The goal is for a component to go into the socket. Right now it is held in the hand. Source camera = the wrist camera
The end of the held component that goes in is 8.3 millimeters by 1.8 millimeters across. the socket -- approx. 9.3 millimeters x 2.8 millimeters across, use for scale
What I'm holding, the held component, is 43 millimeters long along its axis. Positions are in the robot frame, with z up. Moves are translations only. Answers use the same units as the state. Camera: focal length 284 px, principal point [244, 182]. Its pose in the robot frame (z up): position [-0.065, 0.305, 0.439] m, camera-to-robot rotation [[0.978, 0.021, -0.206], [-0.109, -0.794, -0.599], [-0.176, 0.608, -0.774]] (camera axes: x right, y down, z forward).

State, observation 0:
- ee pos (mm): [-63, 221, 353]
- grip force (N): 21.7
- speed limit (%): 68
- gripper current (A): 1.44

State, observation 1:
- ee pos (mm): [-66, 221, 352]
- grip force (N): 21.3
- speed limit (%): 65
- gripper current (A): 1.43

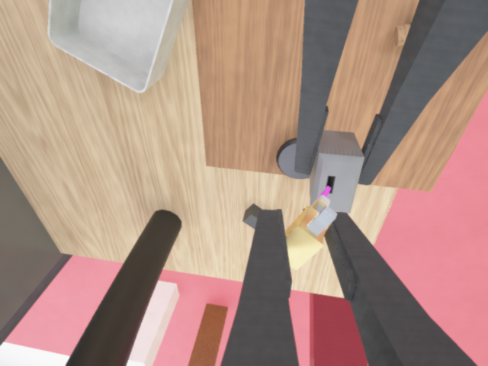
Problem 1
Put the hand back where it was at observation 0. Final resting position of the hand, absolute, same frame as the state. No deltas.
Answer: [-63, 221, 353]
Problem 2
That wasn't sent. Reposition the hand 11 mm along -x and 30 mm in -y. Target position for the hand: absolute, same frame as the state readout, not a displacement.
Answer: [-77, 191, 352]
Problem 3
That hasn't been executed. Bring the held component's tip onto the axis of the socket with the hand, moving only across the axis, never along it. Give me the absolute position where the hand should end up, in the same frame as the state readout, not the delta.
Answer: [-63, 220, 352]
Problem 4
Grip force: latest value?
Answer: 21.3 N
